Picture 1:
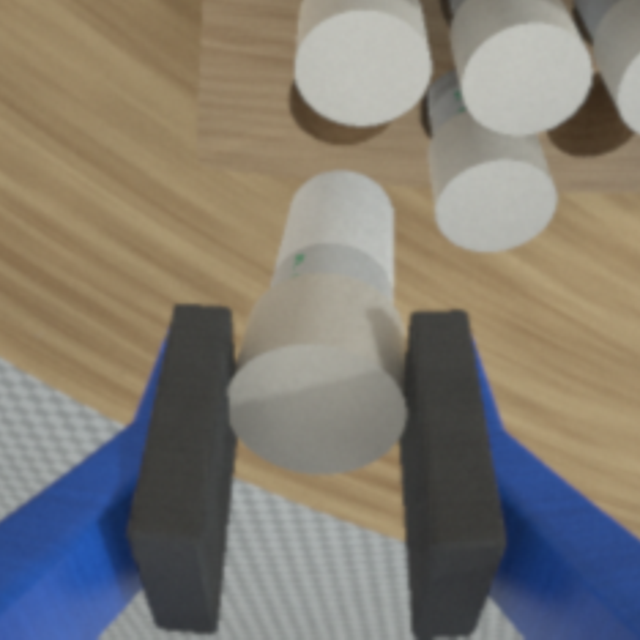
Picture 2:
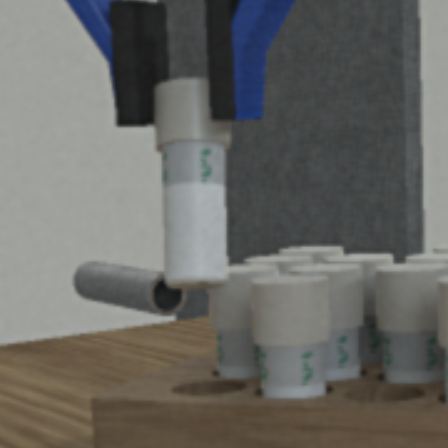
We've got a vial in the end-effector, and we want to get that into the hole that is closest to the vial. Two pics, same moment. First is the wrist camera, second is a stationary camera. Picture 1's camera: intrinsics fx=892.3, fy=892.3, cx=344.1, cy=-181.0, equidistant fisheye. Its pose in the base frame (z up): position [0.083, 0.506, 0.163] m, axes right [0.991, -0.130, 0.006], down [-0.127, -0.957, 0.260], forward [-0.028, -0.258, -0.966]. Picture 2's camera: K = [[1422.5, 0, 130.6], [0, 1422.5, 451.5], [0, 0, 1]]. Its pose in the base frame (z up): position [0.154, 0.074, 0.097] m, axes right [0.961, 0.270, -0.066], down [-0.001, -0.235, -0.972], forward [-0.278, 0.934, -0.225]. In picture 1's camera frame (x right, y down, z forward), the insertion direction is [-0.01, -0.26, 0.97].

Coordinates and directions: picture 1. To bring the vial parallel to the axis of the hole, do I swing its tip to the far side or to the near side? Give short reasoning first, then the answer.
Tip at [341, 213]
30 mm back along its center line: [328, 318]
If it were straight, that would be at [342, 360]
The difference has a component of 36.2 px to the near side
At about 5.09 px/mm, that's 36.2 / 5.09 = 7.1 mm
Its rear end leans asin(7.1 / 30) = 14° that way, so its tip points to the far side
=> Near side
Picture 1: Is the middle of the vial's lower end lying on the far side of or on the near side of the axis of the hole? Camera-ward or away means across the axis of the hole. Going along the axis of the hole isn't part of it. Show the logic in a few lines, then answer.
Picture 1: tip at [341, 213], hole at [343, 101]
Picture 2: tip at [196, 285], hole at [208, 387]
Let g be the gap along the axis, d the offset away from picture 1's camera, and s the offset to the right in picture 1
s ≈ -0.4 mm
In picture 1 it looks 17.5 mm out along the axis: 0.55 g + 0.84 d = 17.5
In picture 2 it looks 25.4 mm out along the axis: 0.98 g - 0.17 d - 0.06 s = 25.4
Solving: g = 26.5 mm, d = 3.5 mm
=> Far side
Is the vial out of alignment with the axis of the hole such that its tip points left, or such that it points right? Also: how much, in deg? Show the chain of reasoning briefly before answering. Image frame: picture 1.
Tip at [341, 213]
30 mm back along its center line: [328, 318]
If it were straight, that would be at [342, 360]
The difference has a component of 14.0 px left
At about 8.12 px/mm, that's 14.0 / 8.12 = 1.7 mm
Its rear end leans asin(1.7 / 30) = 3° that way, so its tip points right
=> Right, 3°
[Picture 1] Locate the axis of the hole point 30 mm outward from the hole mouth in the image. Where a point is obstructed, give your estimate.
[344, 210]
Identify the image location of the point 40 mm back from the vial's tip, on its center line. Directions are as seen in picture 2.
[192, 124]
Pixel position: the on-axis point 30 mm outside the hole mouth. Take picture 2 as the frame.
[202, 269]
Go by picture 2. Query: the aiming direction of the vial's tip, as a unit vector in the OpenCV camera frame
[0.02, 1.00, -0.02]
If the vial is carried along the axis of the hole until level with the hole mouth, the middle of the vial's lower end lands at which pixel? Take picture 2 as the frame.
[202, 390]
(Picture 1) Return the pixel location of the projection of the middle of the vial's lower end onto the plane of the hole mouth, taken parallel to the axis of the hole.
[341, 118]
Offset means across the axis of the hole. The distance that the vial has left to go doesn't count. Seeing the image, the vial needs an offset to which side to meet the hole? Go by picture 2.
The right
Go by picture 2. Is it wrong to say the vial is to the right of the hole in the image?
Yes
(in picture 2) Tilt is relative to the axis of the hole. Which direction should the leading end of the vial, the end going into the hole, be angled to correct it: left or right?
right
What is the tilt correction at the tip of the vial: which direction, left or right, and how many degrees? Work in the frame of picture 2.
Right, 2°
